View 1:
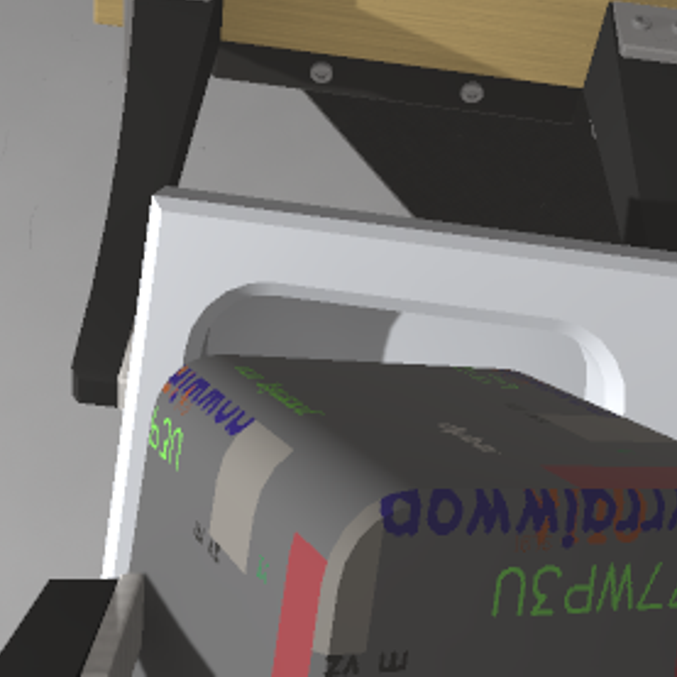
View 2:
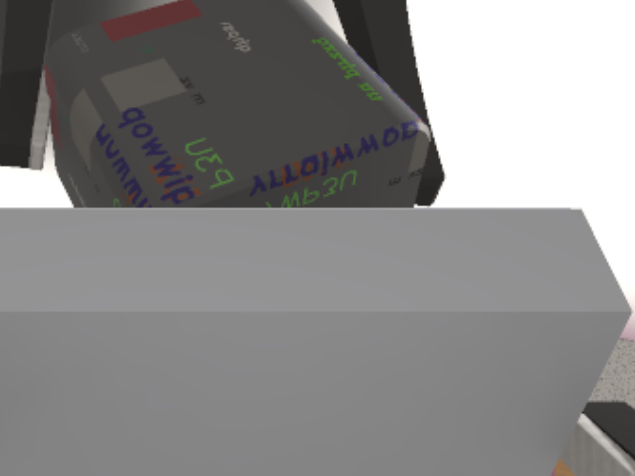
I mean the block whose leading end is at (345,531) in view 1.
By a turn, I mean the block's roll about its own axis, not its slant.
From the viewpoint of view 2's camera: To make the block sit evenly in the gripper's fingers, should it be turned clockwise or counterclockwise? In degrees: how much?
9.3 degrees clockwise
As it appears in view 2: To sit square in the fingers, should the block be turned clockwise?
Yes
